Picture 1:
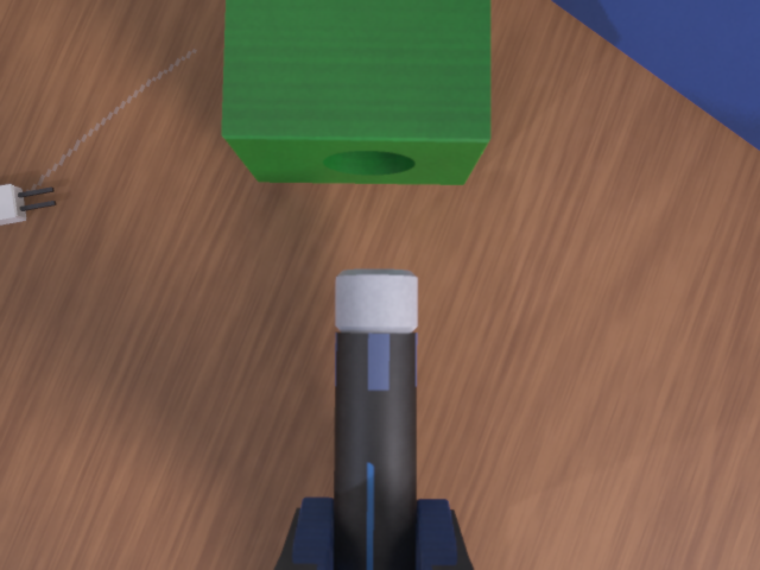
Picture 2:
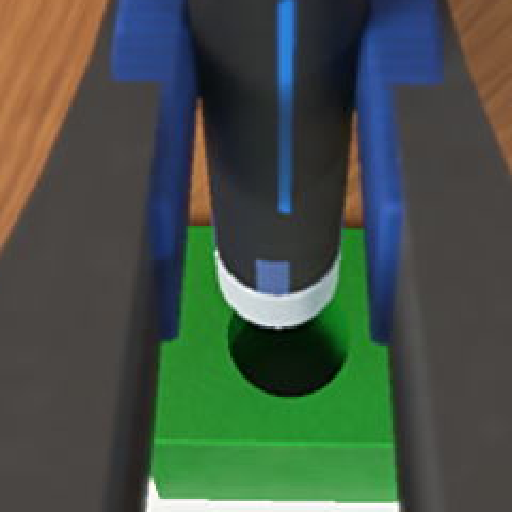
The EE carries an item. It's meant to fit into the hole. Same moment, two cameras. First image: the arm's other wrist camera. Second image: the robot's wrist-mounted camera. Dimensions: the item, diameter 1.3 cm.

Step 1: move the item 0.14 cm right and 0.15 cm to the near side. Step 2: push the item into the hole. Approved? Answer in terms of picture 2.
Yes. It's already straight, so go ahead.
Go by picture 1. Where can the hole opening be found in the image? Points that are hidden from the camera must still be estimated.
(369, 163)
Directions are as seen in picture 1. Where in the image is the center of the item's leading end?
(376, 271)
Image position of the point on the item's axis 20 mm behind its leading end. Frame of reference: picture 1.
(375, 397)
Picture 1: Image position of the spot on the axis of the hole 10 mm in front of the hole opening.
(368, 225)
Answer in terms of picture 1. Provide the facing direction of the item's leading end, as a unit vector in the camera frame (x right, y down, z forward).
[0.01, -1.00, 0.05]
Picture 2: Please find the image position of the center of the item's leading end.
(278, 272)
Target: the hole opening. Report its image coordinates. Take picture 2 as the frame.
(289, 336)
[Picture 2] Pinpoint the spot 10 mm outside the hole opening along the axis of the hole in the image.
(290, 307)
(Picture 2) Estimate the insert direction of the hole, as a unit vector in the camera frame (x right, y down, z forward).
[0.01, 0.53, 0.85]
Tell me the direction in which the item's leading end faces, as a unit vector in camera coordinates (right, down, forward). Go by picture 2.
[0.02, 0.56, 0.83]
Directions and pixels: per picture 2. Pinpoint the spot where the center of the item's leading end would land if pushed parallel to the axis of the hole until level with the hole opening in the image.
(277, 323)
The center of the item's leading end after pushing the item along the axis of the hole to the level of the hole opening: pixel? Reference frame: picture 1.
(378, 166)
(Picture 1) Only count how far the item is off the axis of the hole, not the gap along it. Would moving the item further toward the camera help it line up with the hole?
Yes
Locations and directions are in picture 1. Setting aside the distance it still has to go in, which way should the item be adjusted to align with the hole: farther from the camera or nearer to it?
Nearer
